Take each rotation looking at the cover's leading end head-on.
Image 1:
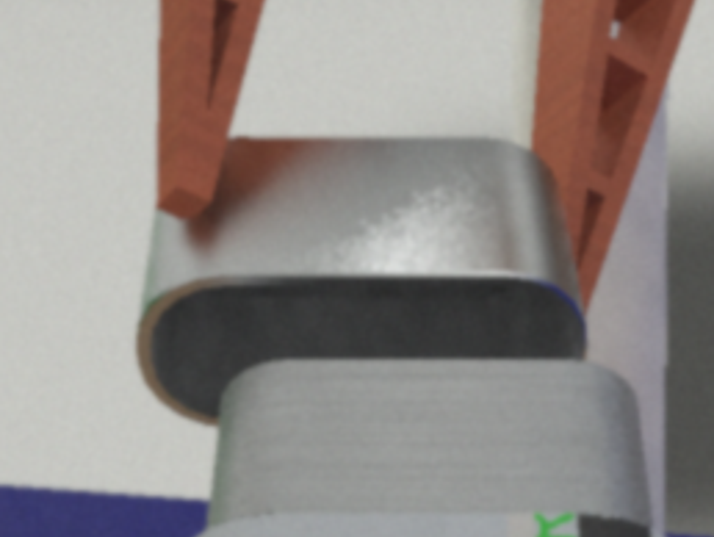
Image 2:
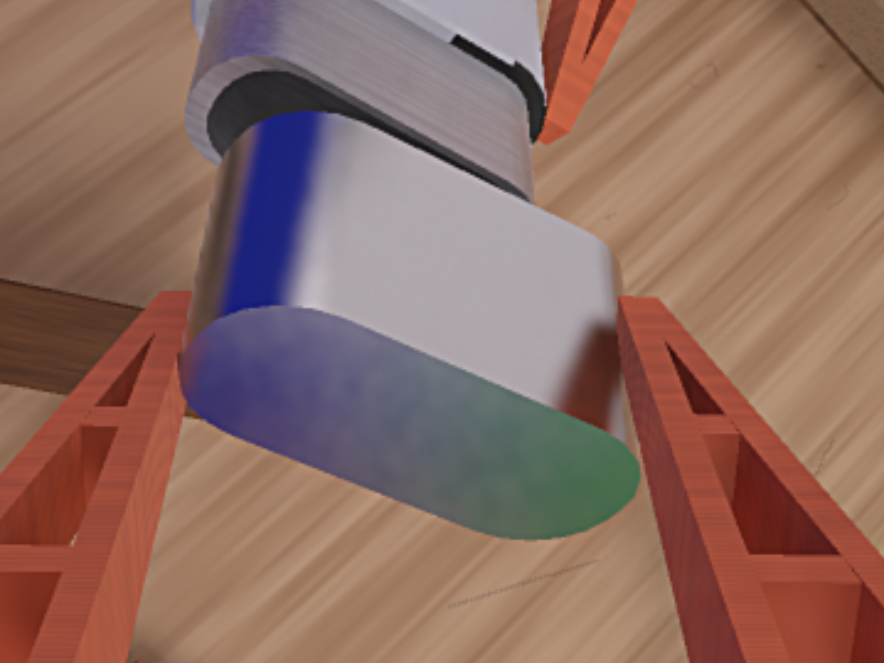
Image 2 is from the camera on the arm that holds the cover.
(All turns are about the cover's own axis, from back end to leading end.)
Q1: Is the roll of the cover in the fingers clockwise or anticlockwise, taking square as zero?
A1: anticlockwise
